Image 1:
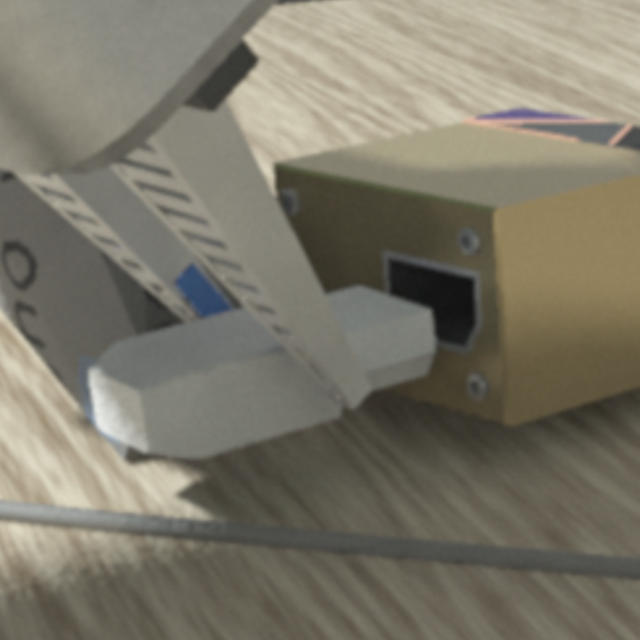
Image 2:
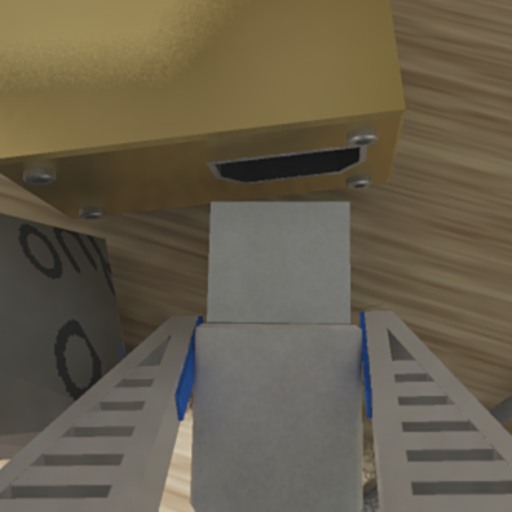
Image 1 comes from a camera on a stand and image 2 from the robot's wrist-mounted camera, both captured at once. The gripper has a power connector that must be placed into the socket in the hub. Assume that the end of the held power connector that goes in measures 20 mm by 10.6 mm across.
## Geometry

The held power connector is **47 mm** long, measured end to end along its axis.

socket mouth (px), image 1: [432, 303]
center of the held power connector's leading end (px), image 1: [399, 330]
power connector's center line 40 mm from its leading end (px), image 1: [164, 397]
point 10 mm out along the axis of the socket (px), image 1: [380, 317]
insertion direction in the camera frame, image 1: [0.75, -0.26, 0.61]
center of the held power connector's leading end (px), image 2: [282, 207]
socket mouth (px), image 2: [289, 166]
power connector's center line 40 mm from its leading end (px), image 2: [278, 487]
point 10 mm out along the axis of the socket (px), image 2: [296, 232]
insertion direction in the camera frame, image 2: [-0.10, -0.96, 0.25]
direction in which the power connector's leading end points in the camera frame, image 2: [0.01, -0.98, 0.19]
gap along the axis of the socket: 5.2 mm
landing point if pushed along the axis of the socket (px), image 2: [279, 174]
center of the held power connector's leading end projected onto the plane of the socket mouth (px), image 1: [426, 323]
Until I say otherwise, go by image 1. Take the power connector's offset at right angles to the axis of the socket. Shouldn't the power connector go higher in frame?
Yes
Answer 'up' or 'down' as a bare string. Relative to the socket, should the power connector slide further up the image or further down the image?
up
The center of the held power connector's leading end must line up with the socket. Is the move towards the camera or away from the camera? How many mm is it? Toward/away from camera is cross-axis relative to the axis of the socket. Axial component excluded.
towards, 2.9 mm
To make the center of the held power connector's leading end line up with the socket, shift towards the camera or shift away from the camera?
towards
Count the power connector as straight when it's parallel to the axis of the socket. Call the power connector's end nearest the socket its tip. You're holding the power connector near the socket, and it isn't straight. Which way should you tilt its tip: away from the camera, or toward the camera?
away
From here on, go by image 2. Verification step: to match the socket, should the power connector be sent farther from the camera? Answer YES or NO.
NO
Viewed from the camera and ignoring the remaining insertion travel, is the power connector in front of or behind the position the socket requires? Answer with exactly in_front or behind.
behind
